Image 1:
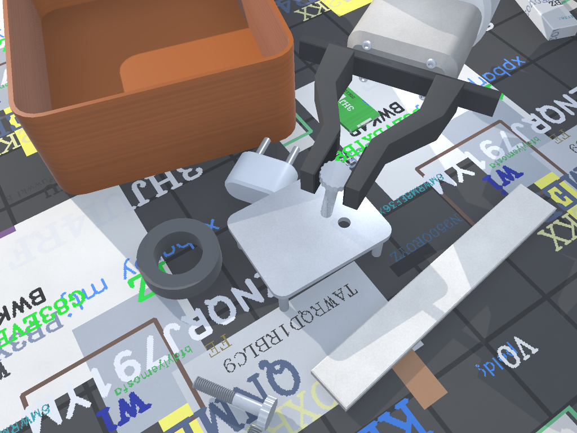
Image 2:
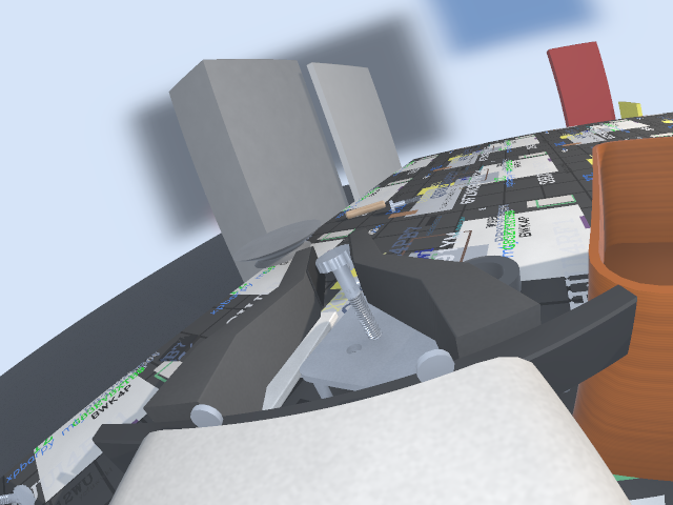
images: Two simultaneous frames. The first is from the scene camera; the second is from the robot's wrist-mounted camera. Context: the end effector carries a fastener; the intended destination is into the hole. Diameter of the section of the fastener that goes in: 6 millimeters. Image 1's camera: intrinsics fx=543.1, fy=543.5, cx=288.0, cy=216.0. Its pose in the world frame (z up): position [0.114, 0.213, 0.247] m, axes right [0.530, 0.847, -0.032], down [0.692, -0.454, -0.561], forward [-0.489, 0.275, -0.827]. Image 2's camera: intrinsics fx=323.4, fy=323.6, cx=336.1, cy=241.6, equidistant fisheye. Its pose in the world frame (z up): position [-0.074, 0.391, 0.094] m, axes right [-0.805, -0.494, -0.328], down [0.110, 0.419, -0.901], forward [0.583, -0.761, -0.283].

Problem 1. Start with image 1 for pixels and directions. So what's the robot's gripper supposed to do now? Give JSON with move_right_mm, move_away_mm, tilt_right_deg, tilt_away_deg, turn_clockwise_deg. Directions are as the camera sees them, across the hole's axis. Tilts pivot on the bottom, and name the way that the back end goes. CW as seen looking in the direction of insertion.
{"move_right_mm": 9.4, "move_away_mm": -3.1, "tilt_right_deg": -6, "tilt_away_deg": 7, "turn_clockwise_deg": 0}
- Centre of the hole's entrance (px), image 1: (344, 222)
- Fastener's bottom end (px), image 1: (326, 212)
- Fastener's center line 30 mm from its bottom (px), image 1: (333, 182)
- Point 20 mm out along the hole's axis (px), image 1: (346, 199)
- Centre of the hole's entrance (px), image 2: (354, 348)
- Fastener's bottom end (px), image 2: (375, 335)
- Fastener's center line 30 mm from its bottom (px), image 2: (341, 271)
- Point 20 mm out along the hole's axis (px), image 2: (337, 308)
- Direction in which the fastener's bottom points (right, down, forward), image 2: [0.45, 0.87, 0.20]
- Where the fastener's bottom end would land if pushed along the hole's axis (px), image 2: (377, 341)
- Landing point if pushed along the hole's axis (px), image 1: (326, 216)
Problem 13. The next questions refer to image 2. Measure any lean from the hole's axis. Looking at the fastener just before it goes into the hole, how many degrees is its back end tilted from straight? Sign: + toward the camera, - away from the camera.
-5°
